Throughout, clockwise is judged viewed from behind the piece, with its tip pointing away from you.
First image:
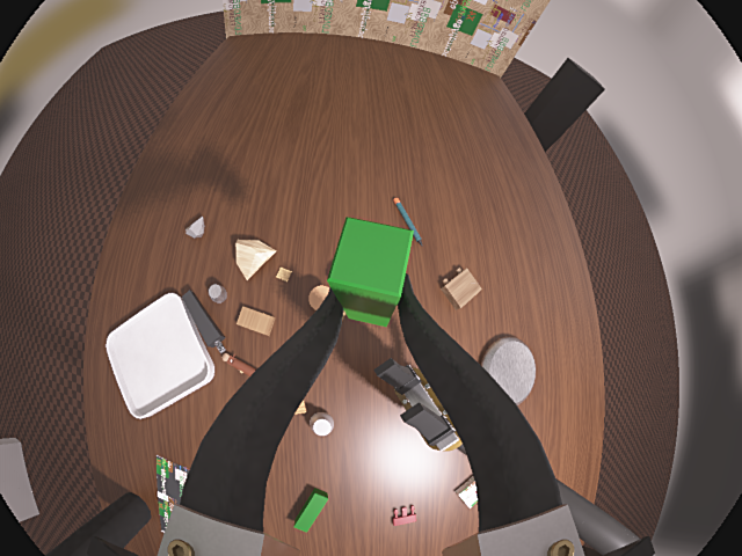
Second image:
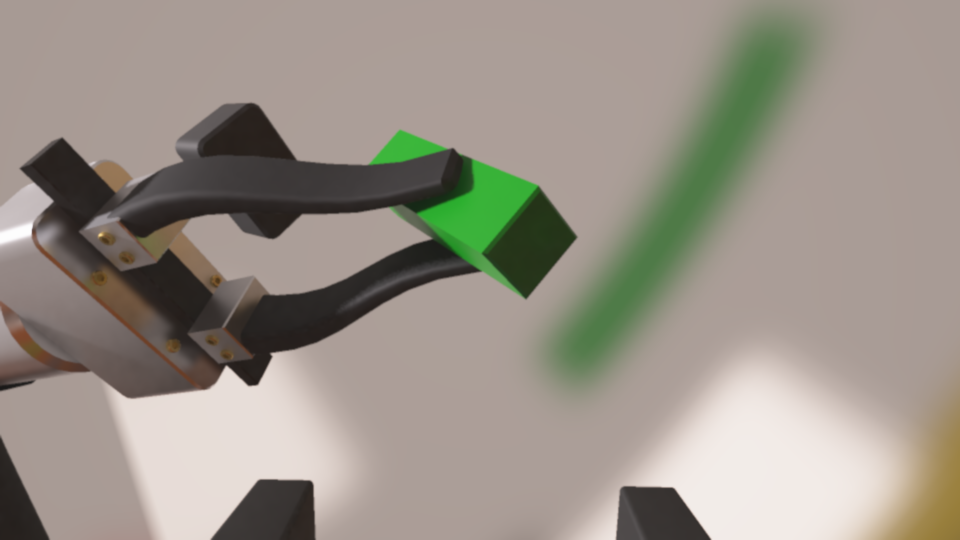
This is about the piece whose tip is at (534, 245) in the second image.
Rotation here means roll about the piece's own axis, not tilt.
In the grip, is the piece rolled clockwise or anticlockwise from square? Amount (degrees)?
clockwise, 13 degrees
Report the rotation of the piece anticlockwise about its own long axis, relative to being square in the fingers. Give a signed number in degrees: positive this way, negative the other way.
-13
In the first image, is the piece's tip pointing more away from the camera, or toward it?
away
